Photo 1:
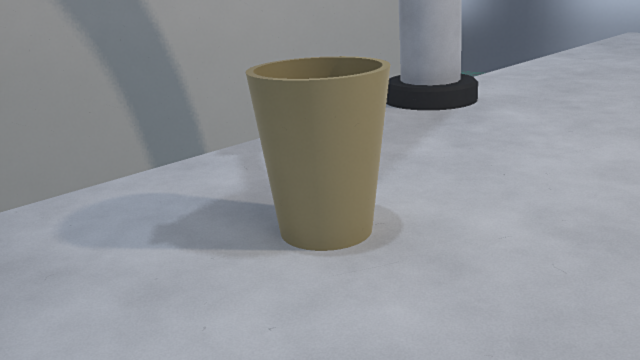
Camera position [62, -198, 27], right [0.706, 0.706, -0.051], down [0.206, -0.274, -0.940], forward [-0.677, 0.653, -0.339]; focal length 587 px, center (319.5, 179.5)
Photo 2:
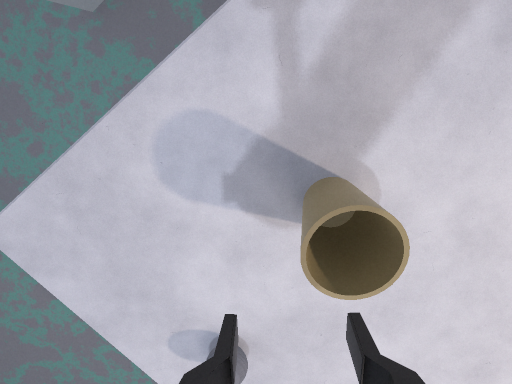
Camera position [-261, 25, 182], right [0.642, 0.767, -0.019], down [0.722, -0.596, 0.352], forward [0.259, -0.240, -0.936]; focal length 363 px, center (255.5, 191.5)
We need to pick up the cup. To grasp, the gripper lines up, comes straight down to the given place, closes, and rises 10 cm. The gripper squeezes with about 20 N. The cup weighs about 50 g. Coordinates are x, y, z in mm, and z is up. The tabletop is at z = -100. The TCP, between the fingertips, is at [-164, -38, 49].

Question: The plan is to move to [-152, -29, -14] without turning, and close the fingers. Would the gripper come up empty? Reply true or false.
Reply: true

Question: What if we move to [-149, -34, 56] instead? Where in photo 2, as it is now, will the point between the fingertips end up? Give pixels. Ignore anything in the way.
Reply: [320, 352]

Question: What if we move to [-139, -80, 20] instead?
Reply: [257, 354]

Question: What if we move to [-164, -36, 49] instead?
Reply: [294, 324]

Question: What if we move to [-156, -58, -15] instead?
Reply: [267, 278]

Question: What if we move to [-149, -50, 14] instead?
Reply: [287, 309]

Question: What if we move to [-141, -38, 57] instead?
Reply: [324, 370]
